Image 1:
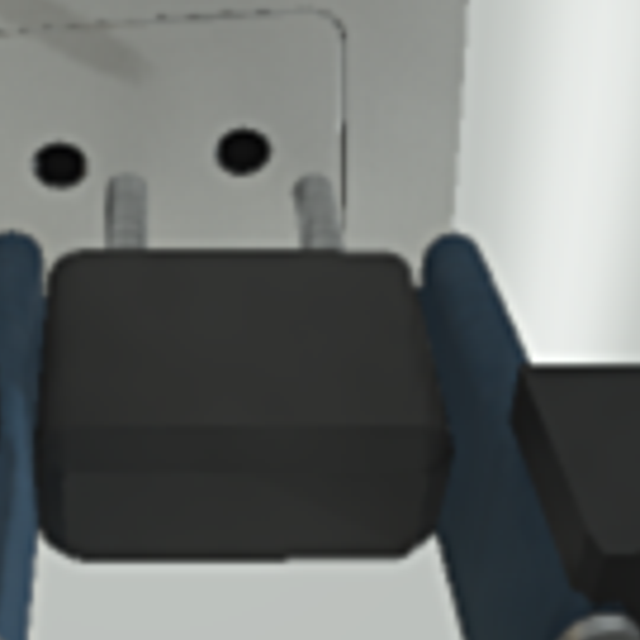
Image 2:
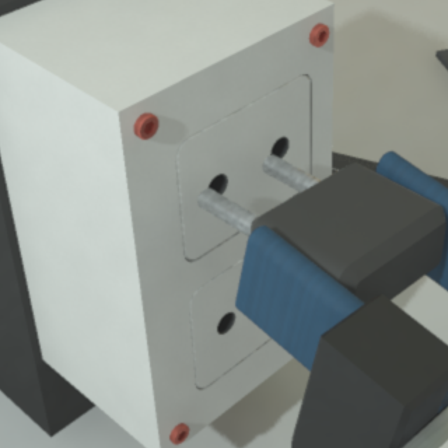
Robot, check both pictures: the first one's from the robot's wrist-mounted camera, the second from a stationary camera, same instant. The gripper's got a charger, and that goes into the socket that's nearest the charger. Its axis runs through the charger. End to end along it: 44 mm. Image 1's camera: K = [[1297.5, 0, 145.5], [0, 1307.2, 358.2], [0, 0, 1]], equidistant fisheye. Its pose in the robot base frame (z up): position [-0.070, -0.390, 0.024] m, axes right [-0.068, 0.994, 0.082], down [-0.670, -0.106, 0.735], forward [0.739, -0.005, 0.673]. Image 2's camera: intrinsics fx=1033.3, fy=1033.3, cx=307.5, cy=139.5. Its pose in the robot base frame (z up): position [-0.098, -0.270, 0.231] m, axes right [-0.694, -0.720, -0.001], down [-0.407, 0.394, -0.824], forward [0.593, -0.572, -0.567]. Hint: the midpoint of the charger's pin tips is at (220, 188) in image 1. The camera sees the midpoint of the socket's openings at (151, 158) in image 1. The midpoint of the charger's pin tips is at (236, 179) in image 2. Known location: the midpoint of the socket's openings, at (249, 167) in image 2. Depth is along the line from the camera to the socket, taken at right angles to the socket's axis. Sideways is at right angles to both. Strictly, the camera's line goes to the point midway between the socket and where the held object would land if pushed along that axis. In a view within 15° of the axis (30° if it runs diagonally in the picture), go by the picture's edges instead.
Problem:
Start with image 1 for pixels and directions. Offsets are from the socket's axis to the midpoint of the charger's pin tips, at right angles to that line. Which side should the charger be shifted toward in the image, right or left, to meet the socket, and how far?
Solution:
Left, 6.9 mm
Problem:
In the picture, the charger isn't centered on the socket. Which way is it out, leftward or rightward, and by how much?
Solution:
Rightward, 6.9 mm
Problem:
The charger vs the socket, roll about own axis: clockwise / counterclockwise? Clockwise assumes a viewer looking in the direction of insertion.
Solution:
clockwise
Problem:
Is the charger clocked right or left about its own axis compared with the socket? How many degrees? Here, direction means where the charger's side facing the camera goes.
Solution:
5 degrees right
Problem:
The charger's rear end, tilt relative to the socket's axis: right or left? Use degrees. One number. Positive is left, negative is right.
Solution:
1
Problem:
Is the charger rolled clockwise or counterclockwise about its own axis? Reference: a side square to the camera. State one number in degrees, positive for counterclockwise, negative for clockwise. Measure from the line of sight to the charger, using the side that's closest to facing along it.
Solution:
-6
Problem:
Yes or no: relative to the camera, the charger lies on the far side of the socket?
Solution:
Yes
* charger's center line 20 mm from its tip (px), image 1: (229, 316)
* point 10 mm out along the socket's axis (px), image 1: (152, 216)
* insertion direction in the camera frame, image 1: [-0.01, -0.67, 0.74]
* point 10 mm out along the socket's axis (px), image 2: (282, 186)
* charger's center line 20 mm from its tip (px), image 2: (306, 219)
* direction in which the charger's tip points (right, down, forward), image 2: [-0.74, -0.38, 0.55]
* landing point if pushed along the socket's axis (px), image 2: (226, 173)
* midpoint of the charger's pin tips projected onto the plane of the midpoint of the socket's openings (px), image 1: (218, 170)
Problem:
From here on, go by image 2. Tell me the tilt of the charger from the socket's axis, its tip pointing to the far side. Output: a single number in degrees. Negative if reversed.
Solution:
-1
